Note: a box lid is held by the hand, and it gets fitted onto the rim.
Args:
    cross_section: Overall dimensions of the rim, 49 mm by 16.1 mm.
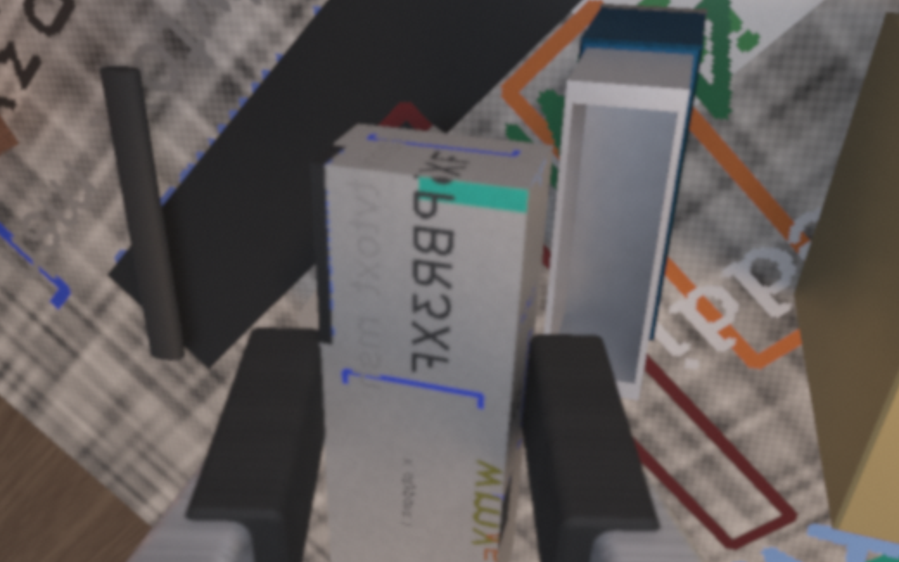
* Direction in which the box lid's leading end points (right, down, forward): [0.29, -0.50, 0.82]
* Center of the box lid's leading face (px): [445, 357]
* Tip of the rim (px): [605, 253]

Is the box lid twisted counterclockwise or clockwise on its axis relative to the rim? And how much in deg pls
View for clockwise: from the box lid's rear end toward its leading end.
Clockwise, 1 deg

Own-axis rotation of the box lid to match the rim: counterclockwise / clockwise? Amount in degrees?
Counterclockwise, 1 deg

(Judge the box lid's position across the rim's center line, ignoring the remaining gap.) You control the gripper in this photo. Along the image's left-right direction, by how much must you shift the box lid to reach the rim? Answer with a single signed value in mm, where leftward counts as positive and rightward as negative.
-14.6 mm

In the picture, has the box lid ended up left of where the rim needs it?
Yes

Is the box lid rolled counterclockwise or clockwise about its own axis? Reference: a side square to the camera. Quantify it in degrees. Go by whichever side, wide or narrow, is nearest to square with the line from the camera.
Counterclockwise, 22 deg
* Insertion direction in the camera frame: [0.28, -0.50, 0.82]
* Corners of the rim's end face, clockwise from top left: [567, 80], [689, 90], [638, 400], [539, 384]
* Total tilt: 1 deg
